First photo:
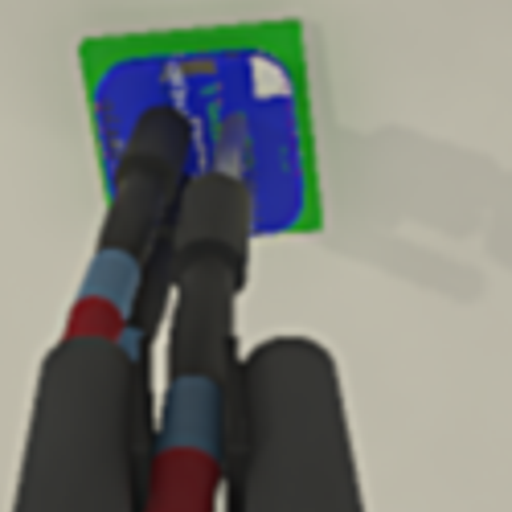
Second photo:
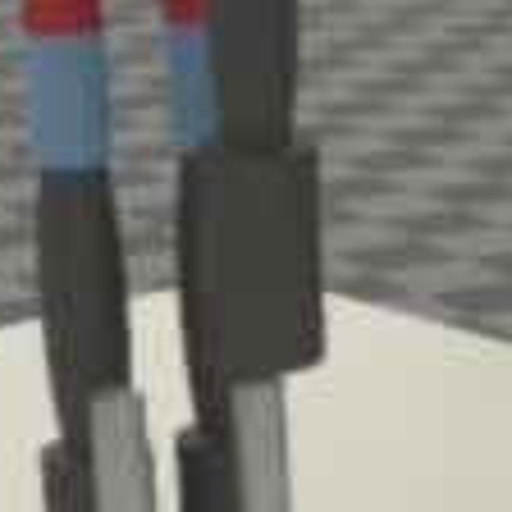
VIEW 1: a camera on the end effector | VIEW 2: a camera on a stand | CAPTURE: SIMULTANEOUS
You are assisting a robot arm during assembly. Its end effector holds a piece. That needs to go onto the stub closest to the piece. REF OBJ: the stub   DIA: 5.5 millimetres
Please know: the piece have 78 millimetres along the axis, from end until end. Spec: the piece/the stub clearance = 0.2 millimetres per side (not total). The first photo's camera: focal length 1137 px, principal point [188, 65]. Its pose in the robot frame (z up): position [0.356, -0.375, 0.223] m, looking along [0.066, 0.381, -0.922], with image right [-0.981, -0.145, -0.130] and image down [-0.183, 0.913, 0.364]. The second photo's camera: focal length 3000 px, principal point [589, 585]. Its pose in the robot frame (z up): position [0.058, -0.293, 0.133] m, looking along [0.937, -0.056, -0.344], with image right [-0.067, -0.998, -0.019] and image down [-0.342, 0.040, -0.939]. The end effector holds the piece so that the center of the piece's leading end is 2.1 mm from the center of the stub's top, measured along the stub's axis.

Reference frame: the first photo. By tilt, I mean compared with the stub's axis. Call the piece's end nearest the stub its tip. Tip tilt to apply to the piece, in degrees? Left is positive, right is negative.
-2.9°
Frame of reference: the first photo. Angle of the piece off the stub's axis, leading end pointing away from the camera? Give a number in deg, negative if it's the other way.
0.7
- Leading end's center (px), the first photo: [216, 202]
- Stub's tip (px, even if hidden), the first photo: [217, 202]
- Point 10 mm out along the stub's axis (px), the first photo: [211, 231]
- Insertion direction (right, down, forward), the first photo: [0.13, -0.36, 0.92]
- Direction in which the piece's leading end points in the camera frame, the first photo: [0.08, -0.36, 0.93]
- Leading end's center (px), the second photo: [268, 358]
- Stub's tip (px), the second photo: [258, 379]
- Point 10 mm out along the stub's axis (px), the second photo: [252, 285]
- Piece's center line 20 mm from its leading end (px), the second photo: [259, 171]
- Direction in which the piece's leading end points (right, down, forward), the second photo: [0.01, 0.92, 0.39]
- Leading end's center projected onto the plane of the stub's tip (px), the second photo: [269, 378]
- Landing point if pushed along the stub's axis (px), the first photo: [218, 197]
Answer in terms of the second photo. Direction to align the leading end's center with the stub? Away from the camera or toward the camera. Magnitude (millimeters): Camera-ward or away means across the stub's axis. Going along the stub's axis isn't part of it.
0 mm
